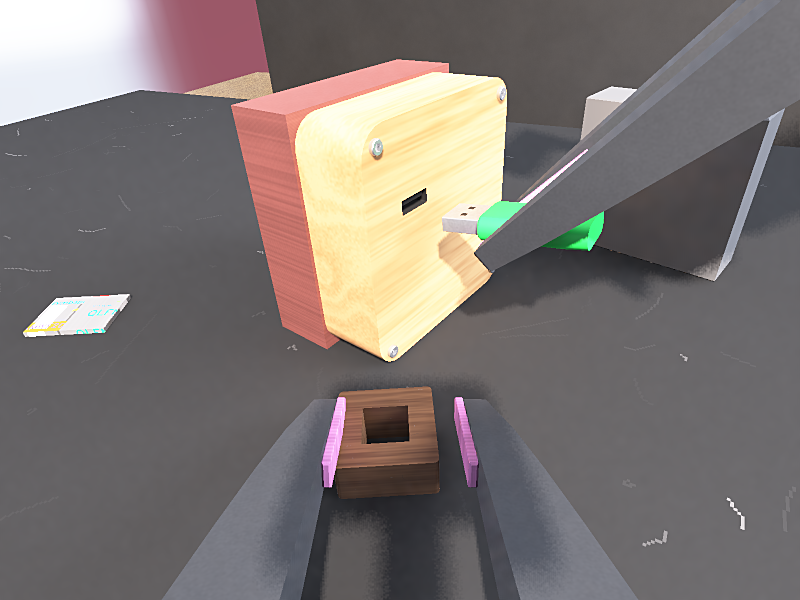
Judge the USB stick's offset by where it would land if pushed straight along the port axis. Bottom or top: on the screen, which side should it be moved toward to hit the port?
top

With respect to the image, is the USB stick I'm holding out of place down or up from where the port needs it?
down

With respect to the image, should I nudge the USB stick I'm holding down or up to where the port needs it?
up

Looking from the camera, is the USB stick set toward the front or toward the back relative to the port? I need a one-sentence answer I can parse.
It is set toward the back.

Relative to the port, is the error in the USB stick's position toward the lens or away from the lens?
Away from the lens

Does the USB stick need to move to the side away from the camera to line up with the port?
No

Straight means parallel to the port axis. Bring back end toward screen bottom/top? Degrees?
Toward screen bottom, 9°

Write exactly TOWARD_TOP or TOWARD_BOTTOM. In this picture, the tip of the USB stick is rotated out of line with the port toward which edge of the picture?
TOWARD_BOTTOM

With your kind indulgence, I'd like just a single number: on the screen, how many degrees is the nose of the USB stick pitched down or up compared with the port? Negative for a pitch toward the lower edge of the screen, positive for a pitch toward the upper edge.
-9°

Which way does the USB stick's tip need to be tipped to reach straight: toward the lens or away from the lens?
Away from the lens, by 3°.

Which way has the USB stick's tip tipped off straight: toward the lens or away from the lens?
Toward the lens, by 3°.

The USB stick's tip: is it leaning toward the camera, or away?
toward
